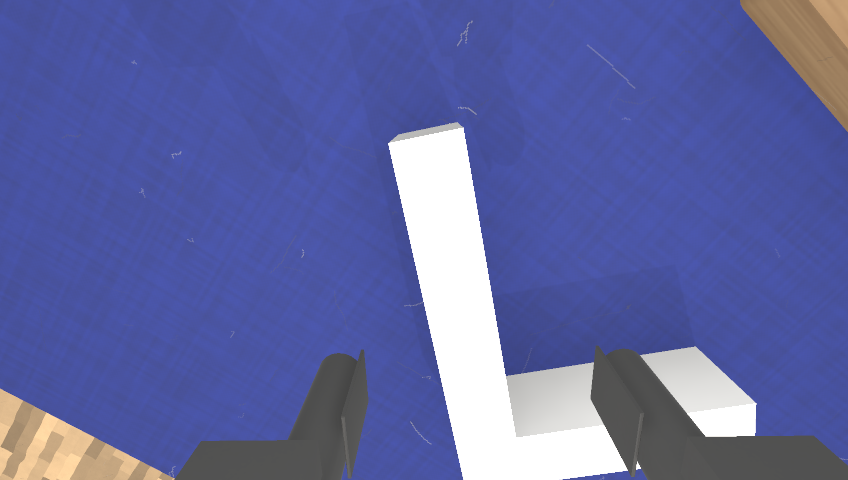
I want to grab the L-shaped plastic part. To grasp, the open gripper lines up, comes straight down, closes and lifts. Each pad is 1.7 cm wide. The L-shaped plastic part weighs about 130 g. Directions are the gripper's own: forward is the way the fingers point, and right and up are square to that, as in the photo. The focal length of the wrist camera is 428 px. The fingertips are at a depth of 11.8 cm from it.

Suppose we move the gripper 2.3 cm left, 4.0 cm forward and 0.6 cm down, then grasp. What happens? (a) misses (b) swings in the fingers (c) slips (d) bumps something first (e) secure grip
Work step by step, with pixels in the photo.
Open fingertips: (321, 326) and (489, 323)
Their height above the table: 1.2 cm
Way in: a finger hits the L-shaped plastic part at (498, 378).
Answer: d

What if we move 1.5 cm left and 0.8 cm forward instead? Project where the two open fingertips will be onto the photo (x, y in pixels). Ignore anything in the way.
(320, 360) and (531, 357)

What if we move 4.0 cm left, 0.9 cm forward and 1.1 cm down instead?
(244, 391) and (445, 389)
